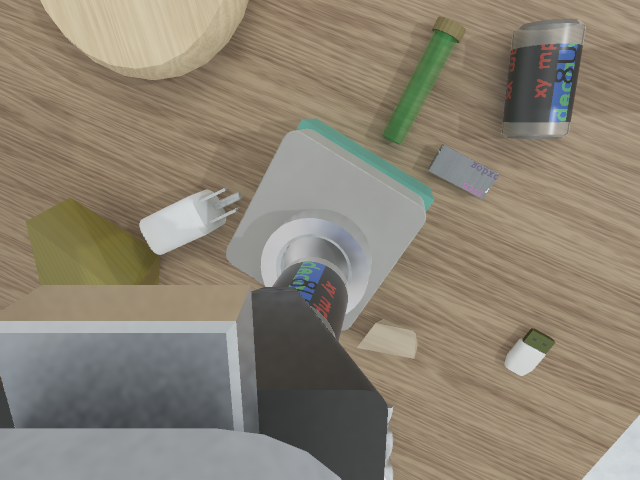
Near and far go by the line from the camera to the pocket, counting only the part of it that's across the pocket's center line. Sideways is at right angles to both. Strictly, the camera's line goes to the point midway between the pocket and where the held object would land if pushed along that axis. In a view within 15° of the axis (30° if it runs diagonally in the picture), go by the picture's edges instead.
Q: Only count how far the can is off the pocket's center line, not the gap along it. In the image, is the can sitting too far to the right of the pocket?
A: Yes
